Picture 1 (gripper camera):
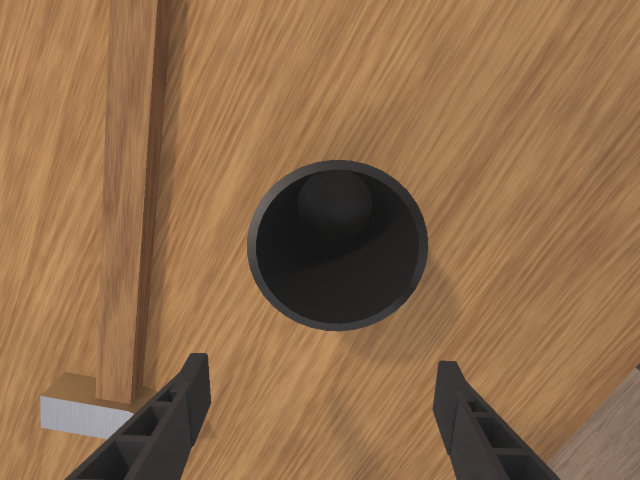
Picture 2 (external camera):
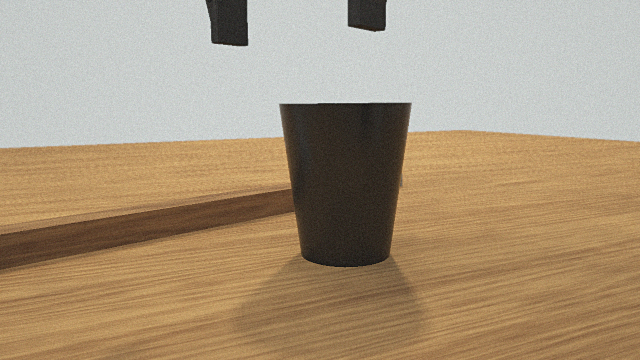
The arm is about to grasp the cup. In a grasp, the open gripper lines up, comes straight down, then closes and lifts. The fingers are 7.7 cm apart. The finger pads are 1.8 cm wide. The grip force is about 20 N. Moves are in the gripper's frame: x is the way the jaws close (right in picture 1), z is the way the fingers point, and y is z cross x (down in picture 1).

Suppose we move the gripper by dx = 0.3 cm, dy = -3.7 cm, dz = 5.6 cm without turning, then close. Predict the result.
It's held firmly, and lifts cleanly.

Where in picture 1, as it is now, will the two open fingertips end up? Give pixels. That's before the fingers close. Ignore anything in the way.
(245, 230) and (419, 235)

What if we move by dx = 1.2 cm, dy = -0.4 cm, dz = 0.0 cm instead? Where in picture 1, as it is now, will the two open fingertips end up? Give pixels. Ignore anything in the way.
(245, 370) and (473, 378)

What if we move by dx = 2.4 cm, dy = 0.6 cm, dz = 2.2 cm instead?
(285, 357) and (479, 364)

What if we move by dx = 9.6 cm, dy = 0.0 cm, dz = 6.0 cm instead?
(445, 307) and (608, 312)

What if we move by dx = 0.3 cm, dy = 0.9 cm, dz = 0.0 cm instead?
(220, 399) and (441, 407)

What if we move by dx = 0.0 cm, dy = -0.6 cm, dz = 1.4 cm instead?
(218, 342) and (426, 348)

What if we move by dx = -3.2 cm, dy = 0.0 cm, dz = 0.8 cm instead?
(128, 362) and (340, 368)

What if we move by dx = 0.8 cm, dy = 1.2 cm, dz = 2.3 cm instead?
(246, 369) and (437, 375)
